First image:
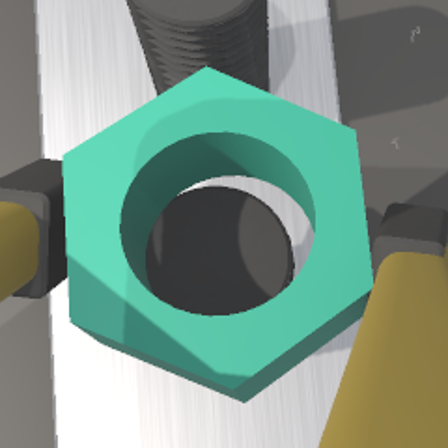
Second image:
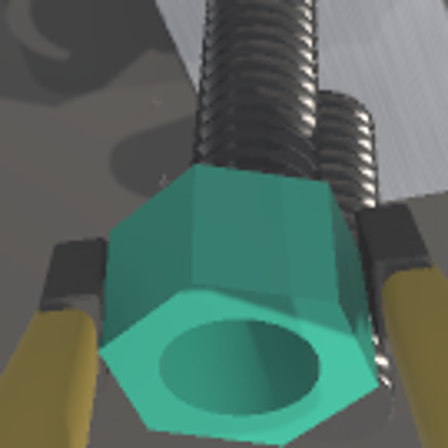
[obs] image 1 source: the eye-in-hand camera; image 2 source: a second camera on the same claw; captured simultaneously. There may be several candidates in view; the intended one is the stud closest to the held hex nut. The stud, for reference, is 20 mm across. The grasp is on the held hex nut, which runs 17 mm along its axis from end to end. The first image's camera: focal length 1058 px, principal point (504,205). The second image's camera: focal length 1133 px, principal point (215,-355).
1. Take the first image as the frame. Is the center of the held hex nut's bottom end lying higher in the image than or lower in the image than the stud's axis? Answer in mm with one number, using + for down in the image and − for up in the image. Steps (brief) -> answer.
Leading end at (232,255), stud at (214,258)
Gap along the axis ≈ 1.1 mm
Pushed straight on, it lands at (232,257)
Its miss has a component of 1.9 px up in the image
Scale that way ≈ 7.81 px/mm
Offset = 1.9 / 7.81 = 0.2 mm
Answer: -0.2

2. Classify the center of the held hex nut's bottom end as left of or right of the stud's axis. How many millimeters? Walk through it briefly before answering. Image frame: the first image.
Leading end at (232,255), stud at (214,258)
Gap along the axis ≈ 1.1 mm
Pushed straight on, it lands at (232,257)
Its miss has a component of 17.8 px right
Scale that way ≈ 8.17 px/mm
Offset = 17.8 / 8.17 = 2.2 mm
Answer: 2.2 mm right
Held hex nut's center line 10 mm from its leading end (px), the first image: (225,236)
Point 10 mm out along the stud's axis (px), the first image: (209,243)
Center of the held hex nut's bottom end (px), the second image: (238,246)
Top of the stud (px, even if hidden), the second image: (253,236)
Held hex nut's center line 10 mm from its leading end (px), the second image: (239,315)
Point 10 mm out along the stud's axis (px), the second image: (251,303)
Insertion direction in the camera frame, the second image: [0.06, -0.44, 0.90]
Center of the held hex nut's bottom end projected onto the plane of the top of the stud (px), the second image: (238,238)

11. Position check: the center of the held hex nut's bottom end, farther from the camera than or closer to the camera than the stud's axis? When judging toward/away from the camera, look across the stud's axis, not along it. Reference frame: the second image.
Farther

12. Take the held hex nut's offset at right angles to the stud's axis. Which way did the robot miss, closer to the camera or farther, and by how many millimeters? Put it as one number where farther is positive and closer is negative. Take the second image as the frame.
+0.7 mm
